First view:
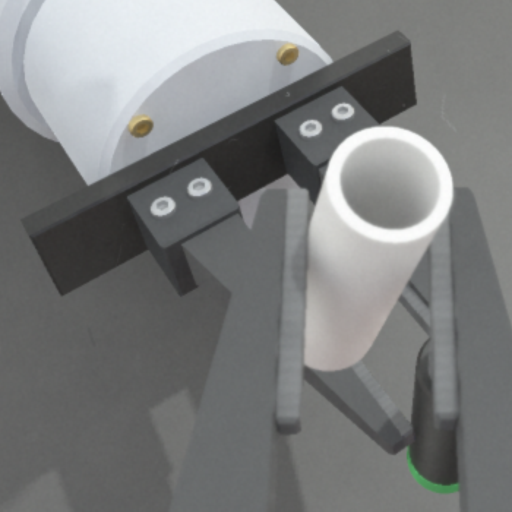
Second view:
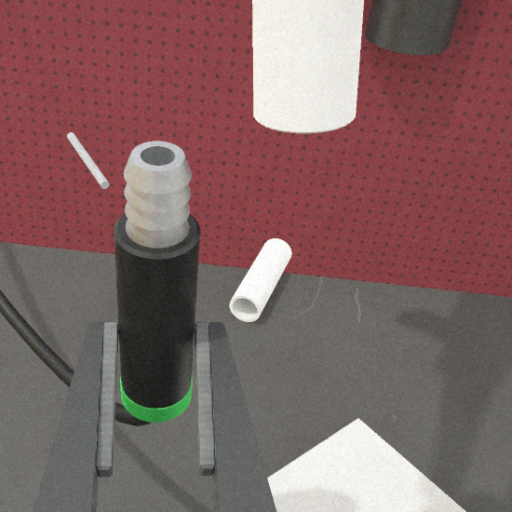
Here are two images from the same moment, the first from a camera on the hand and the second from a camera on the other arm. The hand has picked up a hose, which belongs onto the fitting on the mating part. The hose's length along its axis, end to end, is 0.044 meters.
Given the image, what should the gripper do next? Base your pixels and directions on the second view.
Swing the hose's tail end 6° right and 10° towards the camera, pivoting on its leading end. Shift the hose 19.5 mm left and 5.4 mm away from the camera. Then slide it straight on.
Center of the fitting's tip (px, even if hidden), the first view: [466, 329]
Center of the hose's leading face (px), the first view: [328, 324]
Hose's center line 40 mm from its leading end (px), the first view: [383, 198]
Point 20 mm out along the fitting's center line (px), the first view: [477, 266]
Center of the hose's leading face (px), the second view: [304, 115]
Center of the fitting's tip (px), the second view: [157, 155]
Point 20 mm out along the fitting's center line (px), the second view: [158, 21]
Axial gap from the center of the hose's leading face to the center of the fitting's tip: 11.5 mm
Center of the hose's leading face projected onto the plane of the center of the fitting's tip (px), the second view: [291, 188]
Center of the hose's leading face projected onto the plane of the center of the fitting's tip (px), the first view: [330, 358]
